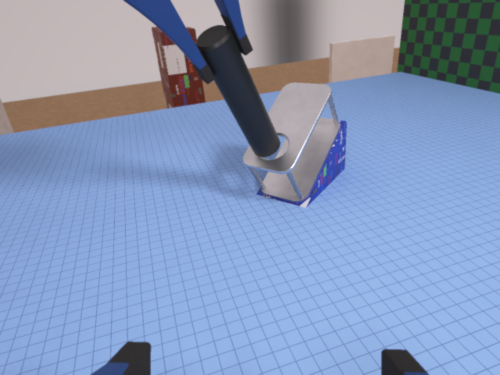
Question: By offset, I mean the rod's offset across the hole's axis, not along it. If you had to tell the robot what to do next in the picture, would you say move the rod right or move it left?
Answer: I'd say move it right.
